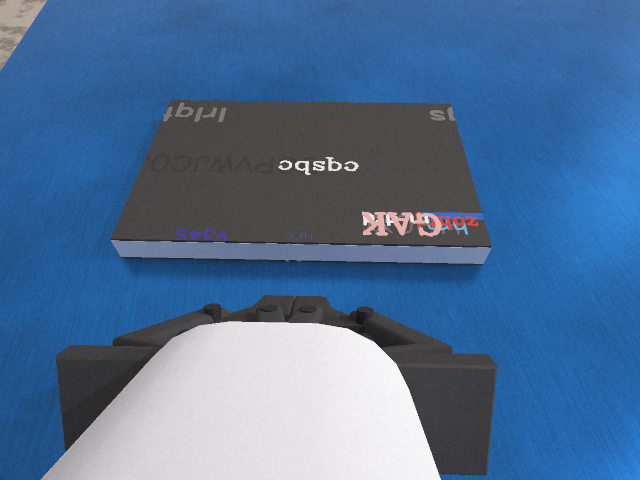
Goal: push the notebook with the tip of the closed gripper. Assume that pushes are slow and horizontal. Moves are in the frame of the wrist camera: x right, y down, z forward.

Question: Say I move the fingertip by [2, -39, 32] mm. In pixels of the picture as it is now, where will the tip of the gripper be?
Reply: [304, 206]

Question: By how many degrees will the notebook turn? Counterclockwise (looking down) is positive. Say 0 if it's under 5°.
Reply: 0

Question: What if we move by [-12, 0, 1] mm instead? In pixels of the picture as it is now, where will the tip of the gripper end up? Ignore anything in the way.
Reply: [258, 321]

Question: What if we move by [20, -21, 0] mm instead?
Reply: [357, 256]
